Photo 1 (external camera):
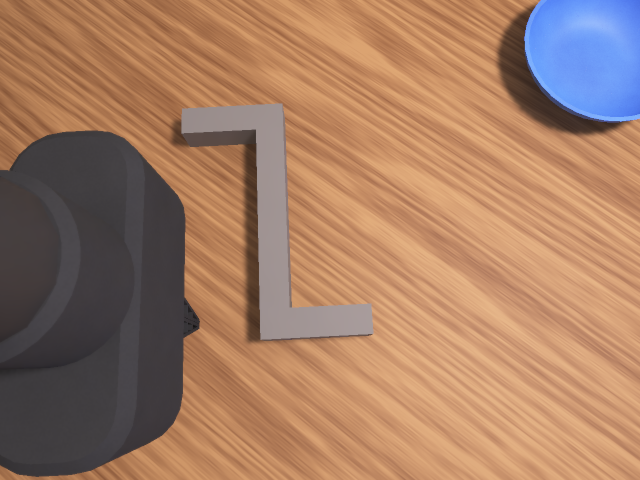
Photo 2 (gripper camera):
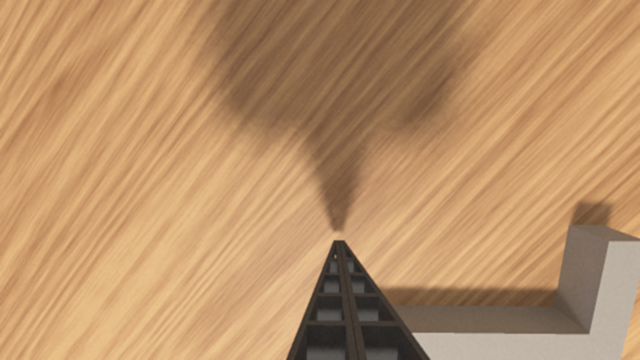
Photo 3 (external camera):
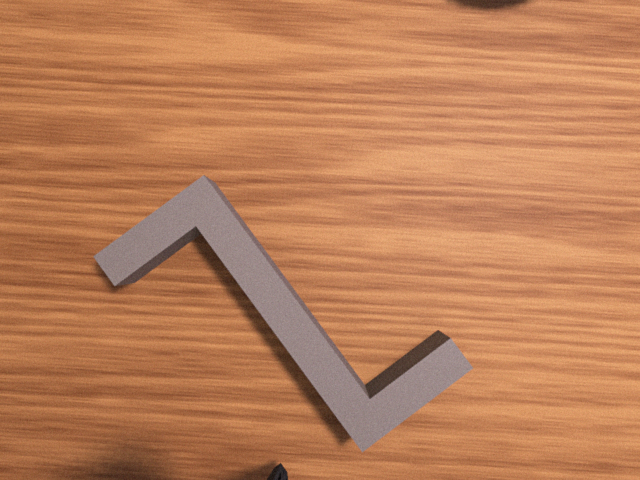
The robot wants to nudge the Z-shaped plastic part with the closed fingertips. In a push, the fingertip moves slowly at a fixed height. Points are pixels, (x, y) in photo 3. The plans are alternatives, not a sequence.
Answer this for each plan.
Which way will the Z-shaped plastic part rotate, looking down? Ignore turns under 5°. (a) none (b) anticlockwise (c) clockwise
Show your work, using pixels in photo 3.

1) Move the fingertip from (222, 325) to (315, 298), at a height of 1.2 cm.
Center of mass: (284, 309)
Looking along the push, its line passes 0.1 cm left of the center of mass.
That leaves almost no lever to turn it.
Answer: a

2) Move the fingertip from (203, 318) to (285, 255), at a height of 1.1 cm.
Center of mass: (284, 309)
Looking along the push, its line passes 2.2 cm left of the center of mass.
Pushing on the left turns it clockwise.
Answer: c

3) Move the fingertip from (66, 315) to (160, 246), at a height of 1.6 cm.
Center of mass: (284, 309)
Looking along the push, its line passes 6.5 cm left of the center of mass.
Pushing on the left turns it clockwise.
Answer: c

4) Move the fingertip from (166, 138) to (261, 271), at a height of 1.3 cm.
Center of mass: (284, 309)
Looking along the push, its line passes 0.2 cm left of the center of mass.
That leaves almost no lever to turn it.
Answer: a

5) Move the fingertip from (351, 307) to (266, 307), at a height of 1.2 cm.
Center of mass: (284, 309)
Looking along the push, its line passes 0.1 cm right of the center of mass.
That leaves almost no lever to turn it.
Answer: a

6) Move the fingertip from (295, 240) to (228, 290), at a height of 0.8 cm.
Center of mass: (284, 309)
Looking along the push, its line passes 2.6 cm right of the center of mass.
Pushing on the right turns it counterclockwise.
Answer: b

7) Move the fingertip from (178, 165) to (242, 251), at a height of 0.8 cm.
Center of mass: (284, 309)
The line of the push goes through the center of mass.
That leaves almost no lever to turn it.
Answer: a

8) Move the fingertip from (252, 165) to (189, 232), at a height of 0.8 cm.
Center of mass: (284, 309)
Looking along the push, its line passes 6.6 cm right of the center of mass.
Pushing on the right turns it counterclockwise.
Answer: b
